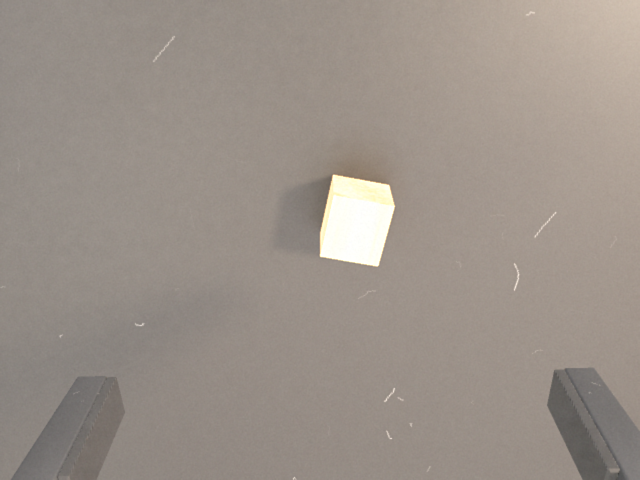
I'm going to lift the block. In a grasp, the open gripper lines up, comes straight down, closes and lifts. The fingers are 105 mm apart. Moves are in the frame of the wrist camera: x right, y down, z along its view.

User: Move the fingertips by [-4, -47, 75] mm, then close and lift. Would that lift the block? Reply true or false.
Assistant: true

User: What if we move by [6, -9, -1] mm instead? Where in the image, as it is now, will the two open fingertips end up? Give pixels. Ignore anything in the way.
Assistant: [145, 359] and [575, 351]
